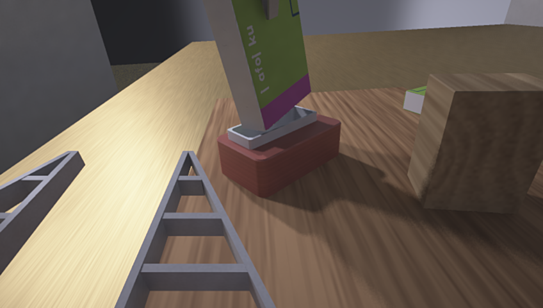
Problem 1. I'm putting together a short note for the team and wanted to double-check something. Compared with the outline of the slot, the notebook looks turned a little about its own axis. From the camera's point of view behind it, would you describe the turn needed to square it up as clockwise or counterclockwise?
Clockwise
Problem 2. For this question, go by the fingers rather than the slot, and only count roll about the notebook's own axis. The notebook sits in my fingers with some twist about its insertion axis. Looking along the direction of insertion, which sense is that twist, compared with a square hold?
Counterclockwise
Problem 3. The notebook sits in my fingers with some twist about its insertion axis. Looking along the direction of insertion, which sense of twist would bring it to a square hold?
Clockwise
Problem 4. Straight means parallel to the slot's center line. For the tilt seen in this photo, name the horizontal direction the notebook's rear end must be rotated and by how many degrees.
Right, 9.9°
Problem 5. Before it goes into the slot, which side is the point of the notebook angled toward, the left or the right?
It's angled toward the right.
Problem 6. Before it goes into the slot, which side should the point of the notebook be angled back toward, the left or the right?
It should be angled back toward the left.
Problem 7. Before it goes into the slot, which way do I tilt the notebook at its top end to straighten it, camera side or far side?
Far side
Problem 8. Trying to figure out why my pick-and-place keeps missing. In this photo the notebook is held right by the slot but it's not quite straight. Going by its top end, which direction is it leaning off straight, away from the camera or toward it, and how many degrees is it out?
Toward the camera, 4.5°
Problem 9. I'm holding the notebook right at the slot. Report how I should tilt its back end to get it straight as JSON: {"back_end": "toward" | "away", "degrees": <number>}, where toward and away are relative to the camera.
{"back_end": "away", "degrees": 4.5}
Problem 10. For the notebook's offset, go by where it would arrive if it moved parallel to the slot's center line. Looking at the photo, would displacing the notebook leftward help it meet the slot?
Yes
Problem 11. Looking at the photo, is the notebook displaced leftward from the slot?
No
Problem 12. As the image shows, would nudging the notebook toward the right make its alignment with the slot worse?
Yes
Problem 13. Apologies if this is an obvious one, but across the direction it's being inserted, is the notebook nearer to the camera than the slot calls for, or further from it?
further
